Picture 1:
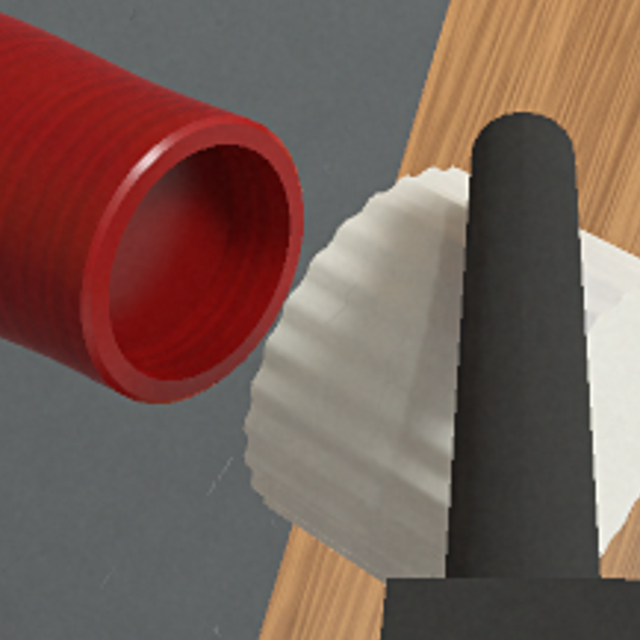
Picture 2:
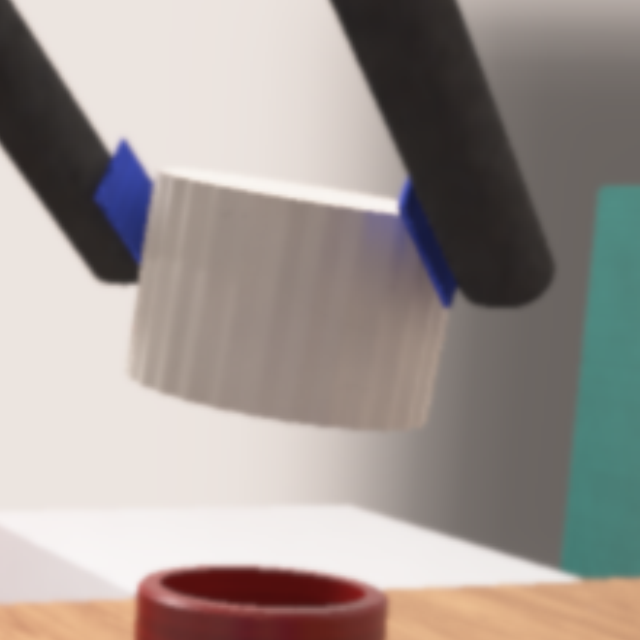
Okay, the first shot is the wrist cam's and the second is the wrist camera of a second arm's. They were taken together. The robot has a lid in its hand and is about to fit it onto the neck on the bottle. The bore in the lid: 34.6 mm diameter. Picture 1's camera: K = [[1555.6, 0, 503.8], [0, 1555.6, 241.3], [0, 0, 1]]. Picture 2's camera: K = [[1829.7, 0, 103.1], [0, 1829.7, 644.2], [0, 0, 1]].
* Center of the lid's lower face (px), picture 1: (379, 343)
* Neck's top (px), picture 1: (204, 264)
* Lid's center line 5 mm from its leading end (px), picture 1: (417, 365)
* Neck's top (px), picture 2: (262, 586)
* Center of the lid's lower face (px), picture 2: (274, 395)
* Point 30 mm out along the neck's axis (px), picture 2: (277, 358)
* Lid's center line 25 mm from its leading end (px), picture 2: (309, 198)
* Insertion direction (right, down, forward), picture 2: [-0.04, 0.97, 0.23]
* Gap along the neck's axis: 25.3 mm
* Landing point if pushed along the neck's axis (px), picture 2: (262, 587)
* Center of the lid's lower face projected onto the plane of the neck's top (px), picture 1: (203, 266)

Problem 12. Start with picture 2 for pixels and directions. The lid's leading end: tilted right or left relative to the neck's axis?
Left

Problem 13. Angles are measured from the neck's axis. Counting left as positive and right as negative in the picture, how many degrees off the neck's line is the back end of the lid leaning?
-6°

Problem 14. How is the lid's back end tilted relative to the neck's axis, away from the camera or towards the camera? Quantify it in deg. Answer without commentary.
Towards, 4°

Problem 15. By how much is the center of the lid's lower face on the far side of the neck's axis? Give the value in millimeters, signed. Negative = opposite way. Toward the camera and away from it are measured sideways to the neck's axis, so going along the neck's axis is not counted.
-0.3

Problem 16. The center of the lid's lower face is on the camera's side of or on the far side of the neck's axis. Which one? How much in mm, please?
Camera's side, 0.3 mm
